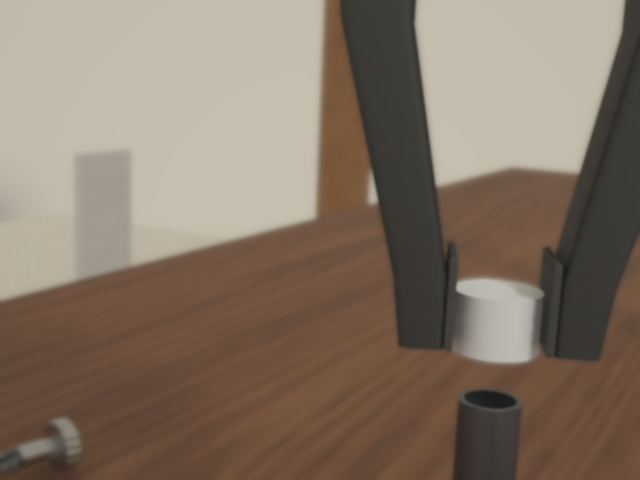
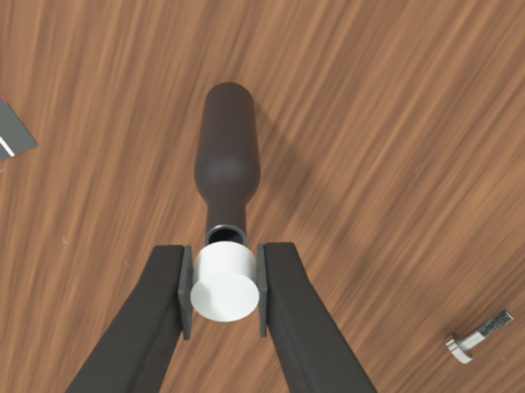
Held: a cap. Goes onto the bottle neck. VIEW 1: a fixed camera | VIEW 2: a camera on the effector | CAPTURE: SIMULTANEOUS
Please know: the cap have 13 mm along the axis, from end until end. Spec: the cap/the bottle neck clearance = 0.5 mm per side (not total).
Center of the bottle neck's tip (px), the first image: (490, 399)
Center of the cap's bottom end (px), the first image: (493, 349)
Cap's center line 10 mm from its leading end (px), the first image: (497, 304)
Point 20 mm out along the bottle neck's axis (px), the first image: (497, 310)
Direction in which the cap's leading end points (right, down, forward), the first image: [-0.04, 0.98, 0.20]
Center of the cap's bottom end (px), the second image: (225, 265)
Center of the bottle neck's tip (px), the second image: (225, 242)
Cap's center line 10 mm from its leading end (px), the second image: (225, 289)
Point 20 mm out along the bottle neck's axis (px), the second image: (224, 285)
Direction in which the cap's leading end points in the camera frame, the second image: [-0.05, -0.52, 0.85]
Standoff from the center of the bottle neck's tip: 11.3 mm
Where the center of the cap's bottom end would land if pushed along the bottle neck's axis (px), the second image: (226, 242)
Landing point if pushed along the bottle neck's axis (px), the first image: (489, 399)
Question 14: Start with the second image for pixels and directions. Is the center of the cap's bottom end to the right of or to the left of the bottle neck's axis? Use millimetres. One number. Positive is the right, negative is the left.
0.1
